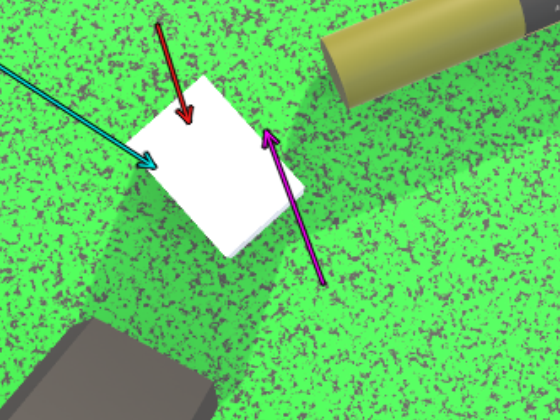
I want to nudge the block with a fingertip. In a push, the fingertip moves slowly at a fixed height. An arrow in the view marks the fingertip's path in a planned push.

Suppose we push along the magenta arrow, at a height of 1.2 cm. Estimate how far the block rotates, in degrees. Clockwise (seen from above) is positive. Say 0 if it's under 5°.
-57
